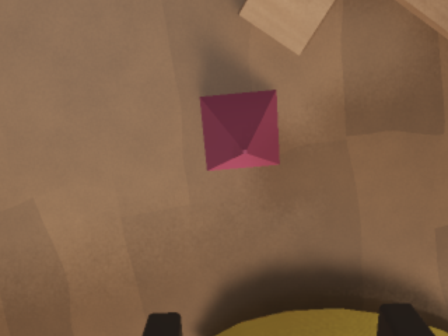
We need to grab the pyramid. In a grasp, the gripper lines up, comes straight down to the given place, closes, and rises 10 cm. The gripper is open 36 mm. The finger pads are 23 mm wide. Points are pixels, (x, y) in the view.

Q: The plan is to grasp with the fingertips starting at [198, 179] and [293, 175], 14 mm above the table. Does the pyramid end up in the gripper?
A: Yes
